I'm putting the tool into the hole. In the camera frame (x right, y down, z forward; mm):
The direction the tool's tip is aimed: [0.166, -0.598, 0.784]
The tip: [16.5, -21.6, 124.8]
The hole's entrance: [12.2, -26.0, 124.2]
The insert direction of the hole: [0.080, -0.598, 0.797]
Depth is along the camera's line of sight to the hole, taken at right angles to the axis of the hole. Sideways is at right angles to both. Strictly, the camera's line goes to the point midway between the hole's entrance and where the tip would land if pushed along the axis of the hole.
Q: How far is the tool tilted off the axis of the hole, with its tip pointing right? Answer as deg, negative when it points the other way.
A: +5
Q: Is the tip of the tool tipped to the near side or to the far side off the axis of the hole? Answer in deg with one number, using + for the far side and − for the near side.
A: 0
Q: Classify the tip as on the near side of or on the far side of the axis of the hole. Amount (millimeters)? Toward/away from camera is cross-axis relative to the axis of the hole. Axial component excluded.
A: 4 mm to the far side
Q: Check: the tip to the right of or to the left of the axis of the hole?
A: right
